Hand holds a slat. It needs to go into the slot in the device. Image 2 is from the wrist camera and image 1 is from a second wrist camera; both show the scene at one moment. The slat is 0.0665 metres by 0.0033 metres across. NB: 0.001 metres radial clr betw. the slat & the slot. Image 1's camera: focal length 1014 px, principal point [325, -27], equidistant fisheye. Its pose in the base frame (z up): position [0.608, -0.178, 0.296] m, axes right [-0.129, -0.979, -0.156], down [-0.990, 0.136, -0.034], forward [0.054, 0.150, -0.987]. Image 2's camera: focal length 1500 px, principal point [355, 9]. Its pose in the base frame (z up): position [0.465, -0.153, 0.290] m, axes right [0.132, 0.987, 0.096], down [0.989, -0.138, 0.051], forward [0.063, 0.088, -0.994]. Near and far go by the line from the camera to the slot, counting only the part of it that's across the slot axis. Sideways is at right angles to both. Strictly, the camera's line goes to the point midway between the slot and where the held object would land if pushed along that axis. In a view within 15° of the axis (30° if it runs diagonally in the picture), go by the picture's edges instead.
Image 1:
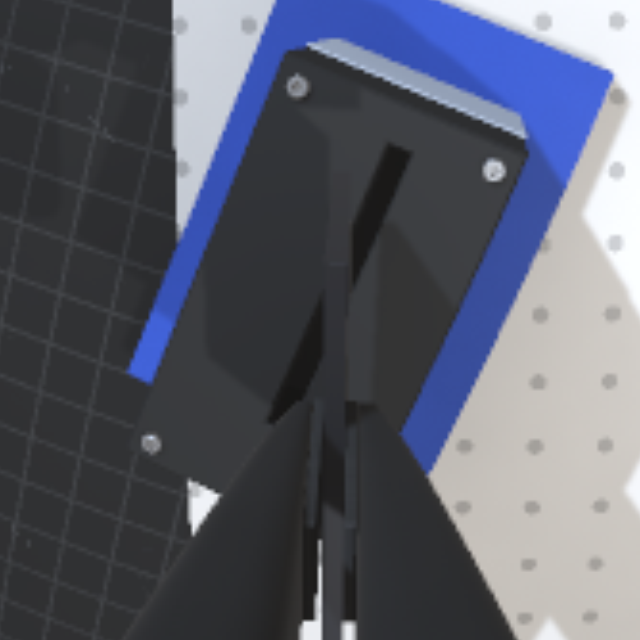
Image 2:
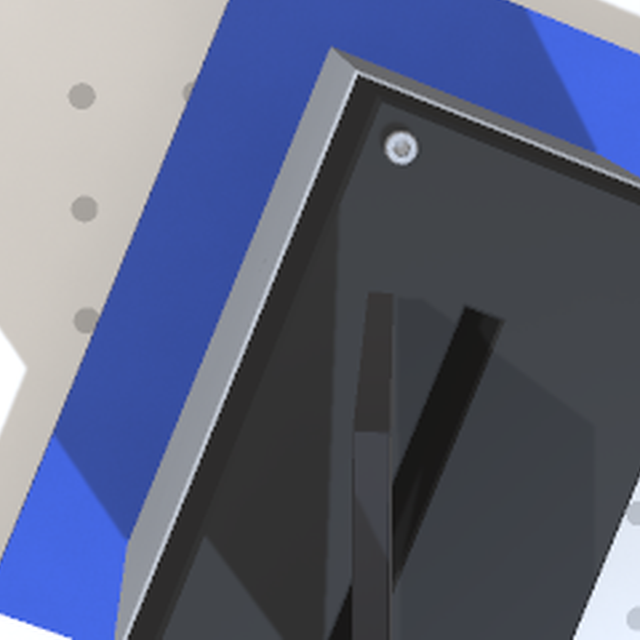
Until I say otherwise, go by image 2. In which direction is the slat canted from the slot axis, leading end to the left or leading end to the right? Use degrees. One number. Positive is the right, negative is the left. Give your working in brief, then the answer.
Leading end at [379, 548]
20 mm back along its center line: [376, 611]
If it were straight, that would be at [398, 618]
The difference has a component of 19.0 px to the left
At about 8.62 px/mm, that's 19.0 / 8.62 = 2.2 mm
Its tail end leans asin(2.2 / 20) = 6° that way, so its leading end points to the right
=> 6

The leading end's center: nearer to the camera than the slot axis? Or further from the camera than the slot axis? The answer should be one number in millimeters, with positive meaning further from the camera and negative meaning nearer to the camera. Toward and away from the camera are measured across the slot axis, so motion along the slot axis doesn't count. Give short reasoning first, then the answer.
Image 2: leading end at [379, 548], slot at [389, 544]
Image 1: leading end at [341, 332], slot at [336, 295]
Let g be the gap along the axis, d the offset away from image 2's camera, and s the offset to the right in image 2
s ≈ -1.4 mm
In image 2 it looks 0.1 mm out along the axis: 0.4 g + 0.92 d + 0.01 s = 0.1
In image 1 it looks 6.1 mm out along the axis: 0.31 g - 0.71 d + 0.63 s = 6.1
Solving: g = 11.4 mm, d = -4.8 mm
=> -4.8

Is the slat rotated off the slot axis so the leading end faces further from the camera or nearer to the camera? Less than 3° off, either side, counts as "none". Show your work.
Leading end at [379, 548]
20 mm back along its center line: [376, 611]
If it were straight, that would be at [398, 618]
The difference has a component of 12.4 px nearer to the camera
At about 8.31 px/mm, that's 12.4 / 8.31 = 1.5 mm
Its tail end leans asin(1.5 / 20) = 4° that way, so its leading end points further from the camera
=> Further

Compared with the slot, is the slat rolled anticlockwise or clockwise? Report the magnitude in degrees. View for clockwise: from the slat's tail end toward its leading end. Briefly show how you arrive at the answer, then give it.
Across its leading end, its midline runs from [366, 547] to [391, 548]
Matched to the slot, that would run from [367, 543] to [390, 553]
So it's rolled about 22° anticlockwise
=> Anticlockwise, 22°

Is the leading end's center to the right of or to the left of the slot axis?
Left

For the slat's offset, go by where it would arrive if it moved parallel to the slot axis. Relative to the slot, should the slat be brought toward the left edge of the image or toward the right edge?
It should be brought toward the right edge.
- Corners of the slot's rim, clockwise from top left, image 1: [387, 143], [411, 154], [288, 433], [265, 423]
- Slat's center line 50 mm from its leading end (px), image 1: [335, 443]
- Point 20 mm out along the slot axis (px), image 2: [408, 609]
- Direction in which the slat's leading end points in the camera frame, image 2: [0.03, -0.01, 1.00]
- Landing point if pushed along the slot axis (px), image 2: [369, 514]
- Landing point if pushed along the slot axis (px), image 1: [348, 315]
